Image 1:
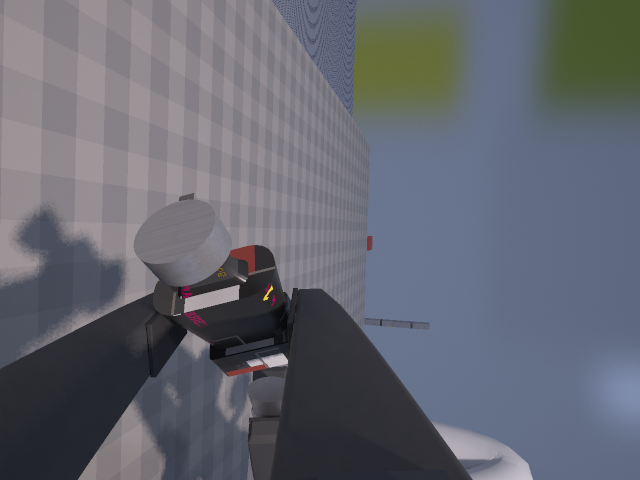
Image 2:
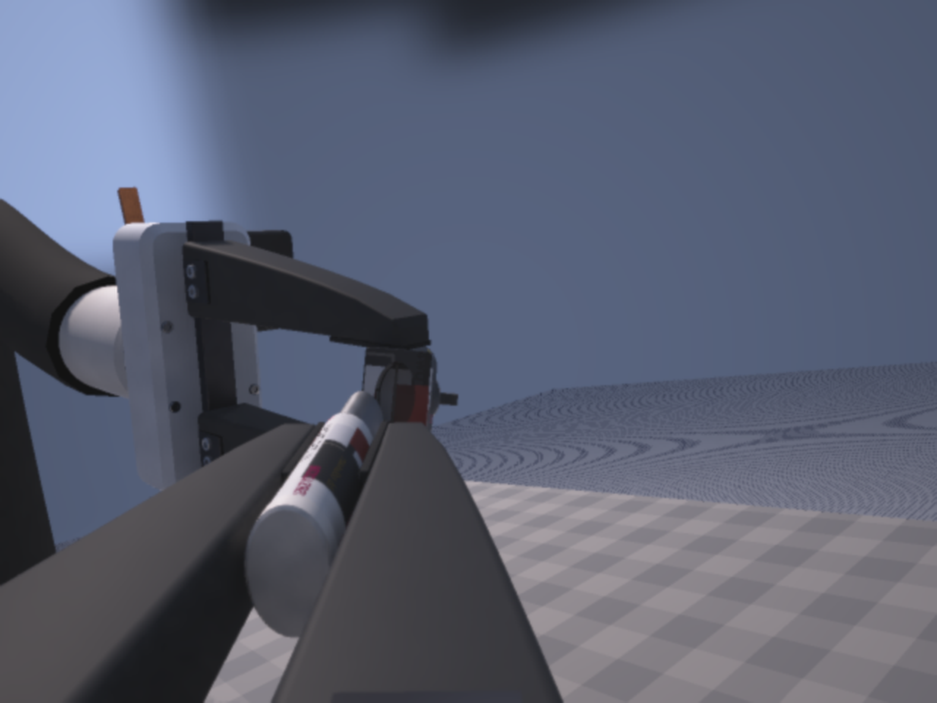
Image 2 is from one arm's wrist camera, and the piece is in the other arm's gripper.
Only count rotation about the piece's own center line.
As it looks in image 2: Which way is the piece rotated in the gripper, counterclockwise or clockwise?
Clockwise
